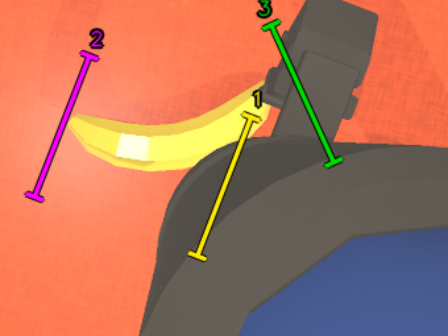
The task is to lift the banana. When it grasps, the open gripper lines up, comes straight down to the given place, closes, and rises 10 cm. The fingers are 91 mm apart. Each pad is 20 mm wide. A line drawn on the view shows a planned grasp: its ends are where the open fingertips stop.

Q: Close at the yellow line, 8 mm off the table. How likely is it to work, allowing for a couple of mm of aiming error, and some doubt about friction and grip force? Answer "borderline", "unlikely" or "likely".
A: unlikely
